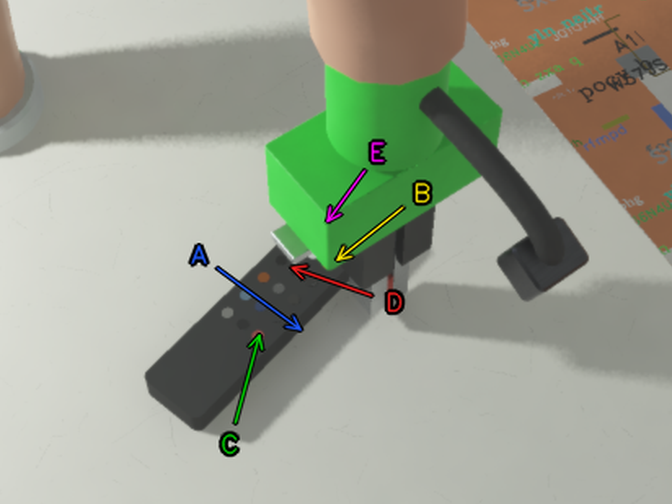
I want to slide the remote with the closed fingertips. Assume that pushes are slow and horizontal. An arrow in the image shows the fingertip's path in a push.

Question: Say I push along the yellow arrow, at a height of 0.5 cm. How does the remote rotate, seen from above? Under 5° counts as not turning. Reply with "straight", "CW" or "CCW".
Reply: straight
